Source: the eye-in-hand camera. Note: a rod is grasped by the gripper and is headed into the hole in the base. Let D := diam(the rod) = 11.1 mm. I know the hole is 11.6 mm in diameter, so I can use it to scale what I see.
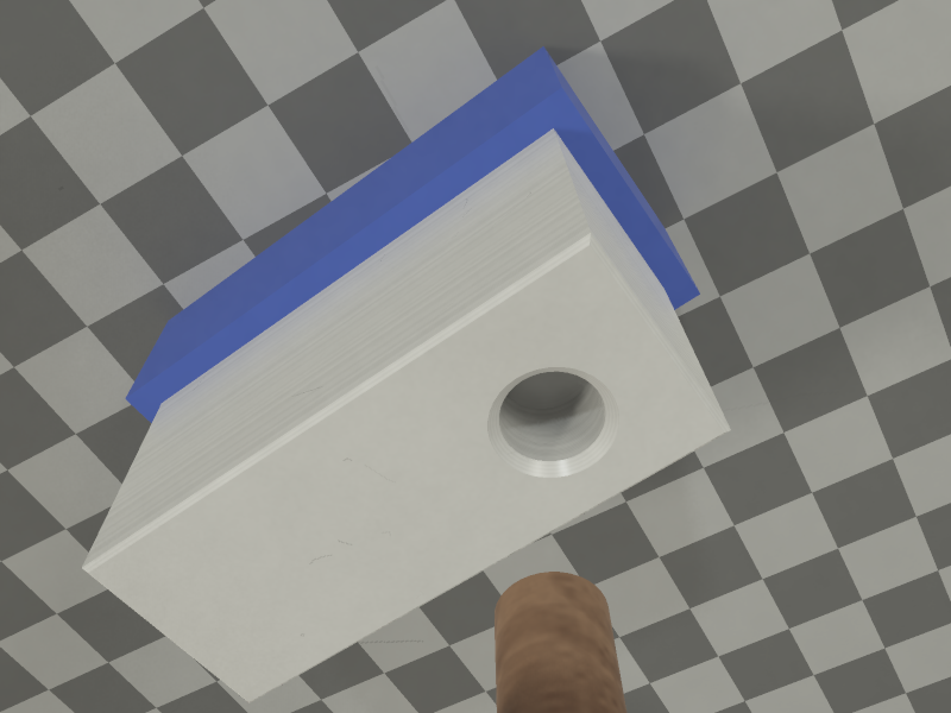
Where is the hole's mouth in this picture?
(553, 424)
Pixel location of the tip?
(551, 615)
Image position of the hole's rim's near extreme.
(546, 378)
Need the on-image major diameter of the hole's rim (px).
108 px
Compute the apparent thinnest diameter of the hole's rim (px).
89 px
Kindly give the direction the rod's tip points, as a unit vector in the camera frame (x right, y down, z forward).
[0.00, -0.48, 0.88]
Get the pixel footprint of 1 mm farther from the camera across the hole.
7.8
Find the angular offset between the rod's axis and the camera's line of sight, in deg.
44 deg
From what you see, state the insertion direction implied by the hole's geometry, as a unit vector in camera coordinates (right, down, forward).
[-0.03, -0.49, 0.87]
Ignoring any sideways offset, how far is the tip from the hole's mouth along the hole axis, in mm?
17 mm
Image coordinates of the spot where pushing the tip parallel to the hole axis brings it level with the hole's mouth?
(536, 504)
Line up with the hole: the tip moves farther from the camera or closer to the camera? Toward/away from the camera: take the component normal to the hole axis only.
Closer
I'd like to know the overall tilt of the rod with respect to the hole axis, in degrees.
2 deg
